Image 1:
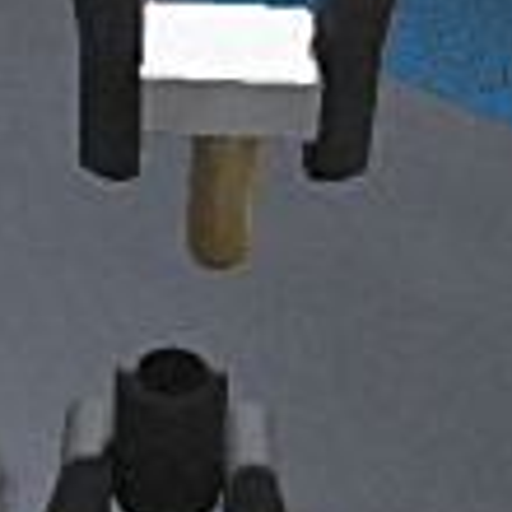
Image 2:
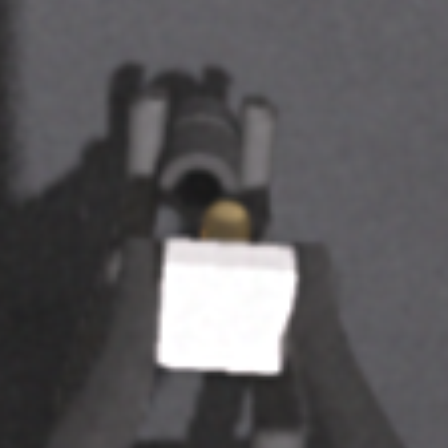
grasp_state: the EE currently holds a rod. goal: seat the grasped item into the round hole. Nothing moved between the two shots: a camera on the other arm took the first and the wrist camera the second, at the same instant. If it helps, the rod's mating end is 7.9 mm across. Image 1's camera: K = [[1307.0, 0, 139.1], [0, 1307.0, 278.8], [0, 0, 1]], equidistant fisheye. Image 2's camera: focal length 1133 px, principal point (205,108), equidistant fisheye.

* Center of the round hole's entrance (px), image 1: (172,370)
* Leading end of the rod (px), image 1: (215,264)
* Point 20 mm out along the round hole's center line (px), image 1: (177,244)
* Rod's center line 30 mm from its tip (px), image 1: (230,46)
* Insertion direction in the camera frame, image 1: [-0.01, 0.80, 0.60]
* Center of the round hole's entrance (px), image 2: (198,188)
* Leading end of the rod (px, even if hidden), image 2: (226,212)
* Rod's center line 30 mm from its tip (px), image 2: (225,318)
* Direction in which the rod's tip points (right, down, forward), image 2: [0.02, -0.47, 0.88]
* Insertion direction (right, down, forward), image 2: [0.03, -0.49, 0.87]
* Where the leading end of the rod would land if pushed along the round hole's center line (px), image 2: (227,169)
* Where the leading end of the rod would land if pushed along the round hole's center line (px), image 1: (210,348)
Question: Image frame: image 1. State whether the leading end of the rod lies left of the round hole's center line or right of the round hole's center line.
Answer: Right
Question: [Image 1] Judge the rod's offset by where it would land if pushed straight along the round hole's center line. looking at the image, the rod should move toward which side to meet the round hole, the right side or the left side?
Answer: the left side
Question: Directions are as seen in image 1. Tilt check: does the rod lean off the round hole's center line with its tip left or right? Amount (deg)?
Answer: 0 degrees
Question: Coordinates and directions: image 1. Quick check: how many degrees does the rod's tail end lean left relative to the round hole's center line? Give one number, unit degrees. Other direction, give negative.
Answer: 0
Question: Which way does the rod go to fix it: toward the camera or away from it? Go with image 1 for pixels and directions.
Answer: Toward the camera, 4.8 mm.
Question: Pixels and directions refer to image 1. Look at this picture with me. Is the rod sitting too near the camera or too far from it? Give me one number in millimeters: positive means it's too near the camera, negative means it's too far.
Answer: -4.8 mm
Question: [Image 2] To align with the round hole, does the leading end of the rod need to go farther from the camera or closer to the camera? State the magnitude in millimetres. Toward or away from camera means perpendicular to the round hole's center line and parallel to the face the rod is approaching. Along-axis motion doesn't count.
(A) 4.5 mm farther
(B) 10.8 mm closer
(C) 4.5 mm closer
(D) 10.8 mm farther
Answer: A
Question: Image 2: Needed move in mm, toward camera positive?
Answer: -4.5 mm
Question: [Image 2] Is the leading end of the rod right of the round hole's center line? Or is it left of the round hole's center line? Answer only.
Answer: Right
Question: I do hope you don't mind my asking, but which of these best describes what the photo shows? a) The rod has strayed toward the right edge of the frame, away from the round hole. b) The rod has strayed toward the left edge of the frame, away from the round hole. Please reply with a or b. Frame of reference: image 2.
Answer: a
